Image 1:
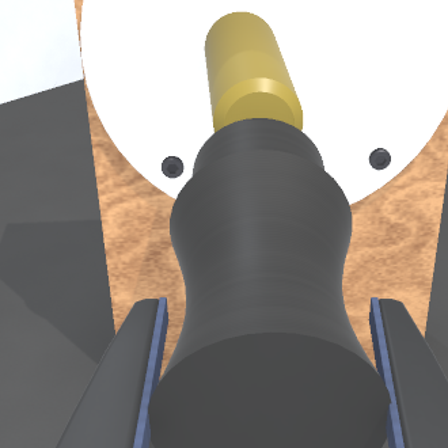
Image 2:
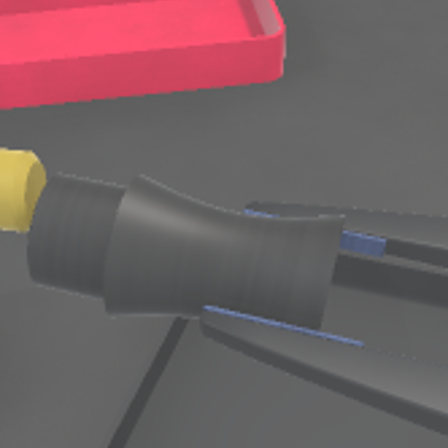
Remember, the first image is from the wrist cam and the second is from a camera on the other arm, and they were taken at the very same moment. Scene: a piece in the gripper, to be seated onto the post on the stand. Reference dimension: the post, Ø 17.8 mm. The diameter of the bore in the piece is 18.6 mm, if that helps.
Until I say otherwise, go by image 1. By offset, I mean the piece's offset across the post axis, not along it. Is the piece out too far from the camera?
Yes
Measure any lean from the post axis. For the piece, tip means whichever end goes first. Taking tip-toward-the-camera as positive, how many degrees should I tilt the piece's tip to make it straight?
-4 degrees
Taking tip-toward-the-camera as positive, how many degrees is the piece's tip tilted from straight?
4 degrees
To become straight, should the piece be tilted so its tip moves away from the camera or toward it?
It should be tilted so its tip moves away from the camera.
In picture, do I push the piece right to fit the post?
Yes
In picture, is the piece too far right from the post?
No
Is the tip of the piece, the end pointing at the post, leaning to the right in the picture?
Yes
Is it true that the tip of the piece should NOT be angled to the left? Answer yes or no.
no
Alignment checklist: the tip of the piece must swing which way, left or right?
left
